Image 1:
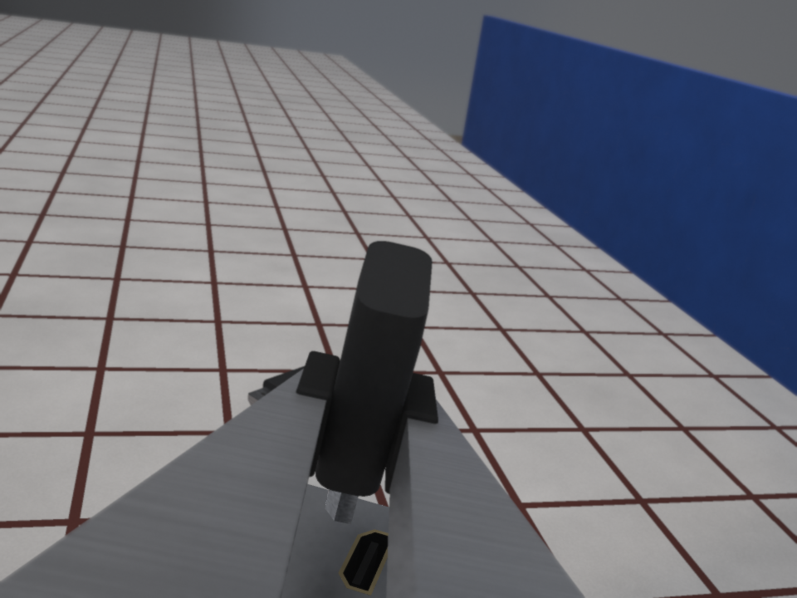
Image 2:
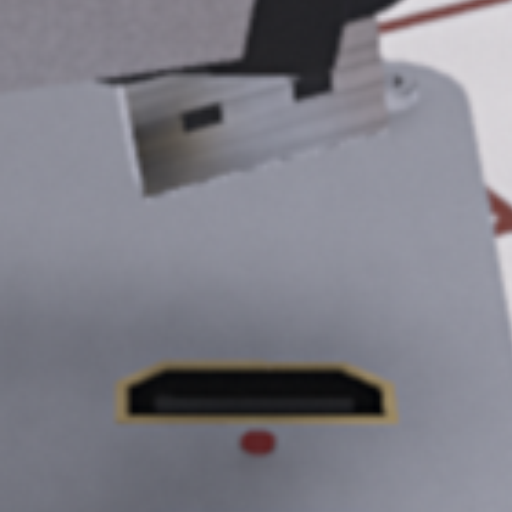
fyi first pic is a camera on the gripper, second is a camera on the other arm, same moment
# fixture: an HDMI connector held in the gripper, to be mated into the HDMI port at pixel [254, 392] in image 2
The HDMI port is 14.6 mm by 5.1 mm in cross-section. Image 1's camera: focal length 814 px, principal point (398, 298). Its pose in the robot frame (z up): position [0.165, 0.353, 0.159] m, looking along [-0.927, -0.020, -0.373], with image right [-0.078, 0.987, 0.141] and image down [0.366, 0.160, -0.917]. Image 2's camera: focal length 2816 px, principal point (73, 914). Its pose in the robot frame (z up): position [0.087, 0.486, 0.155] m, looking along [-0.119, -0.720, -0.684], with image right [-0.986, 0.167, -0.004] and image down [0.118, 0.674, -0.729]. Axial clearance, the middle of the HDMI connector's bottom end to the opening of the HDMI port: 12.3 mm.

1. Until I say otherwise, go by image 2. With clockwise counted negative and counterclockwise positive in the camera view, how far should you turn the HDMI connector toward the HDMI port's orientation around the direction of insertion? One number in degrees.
-12.7°
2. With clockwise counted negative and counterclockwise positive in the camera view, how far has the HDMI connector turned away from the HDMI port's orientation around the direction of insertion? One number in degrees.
+12.7°
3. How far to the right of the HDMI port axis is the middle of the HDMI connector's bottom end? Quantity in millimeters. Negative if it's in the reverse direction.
-0.5
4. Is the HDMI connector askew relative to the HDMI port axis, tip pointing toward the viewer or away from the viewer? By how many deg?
7.7° away
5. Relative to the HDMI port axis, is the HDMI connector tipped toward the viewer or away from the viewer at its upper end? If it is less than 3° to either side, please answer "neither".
Toward
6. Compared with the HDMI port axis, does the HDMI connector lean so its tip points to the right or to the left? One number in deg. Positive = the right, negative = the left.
9.1
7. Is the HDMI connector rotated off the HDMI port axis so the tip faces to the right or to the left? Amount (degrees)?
9.1° right
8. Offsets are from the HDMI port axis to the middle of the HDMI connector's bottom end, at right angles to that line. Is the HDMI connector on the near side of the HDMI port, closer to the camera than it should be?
No
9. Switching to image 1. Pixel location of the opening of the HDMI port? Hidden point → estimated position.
(366, 558)
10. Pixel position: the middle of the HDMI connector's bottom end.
(342, 489)
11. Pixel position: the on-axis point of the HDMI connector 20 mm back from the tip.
(365, 398)
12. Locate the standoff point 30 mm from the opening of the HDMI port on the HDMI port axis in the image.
(390, 404)
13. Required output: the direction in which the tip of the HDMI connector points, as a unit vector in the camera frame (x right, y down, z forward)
[-0.21, 0.81, 0.54]
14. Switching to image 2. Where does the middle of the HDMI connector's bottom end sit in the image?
(256, 145)
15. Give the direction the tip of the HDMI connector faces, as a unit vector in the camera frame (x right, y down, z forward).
[0.17, 0.63, 0.76]
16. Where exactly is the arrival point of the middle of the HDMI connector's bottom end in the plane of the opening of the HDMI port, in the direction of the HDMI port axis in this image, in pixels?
(248, 338)
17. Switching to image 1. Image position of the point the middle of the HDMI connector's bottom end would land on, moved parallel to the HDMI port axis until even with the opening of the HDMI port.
(334, 549)
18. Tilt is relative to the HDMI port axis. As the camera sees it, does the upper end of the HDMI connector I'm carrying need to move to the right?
No
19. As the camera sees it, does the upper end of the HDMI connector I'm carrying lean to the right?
Yes
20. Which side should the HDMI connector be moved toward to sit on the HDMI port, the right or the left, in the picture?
right
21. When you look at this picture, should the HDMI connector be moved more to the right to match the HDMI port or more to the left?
right
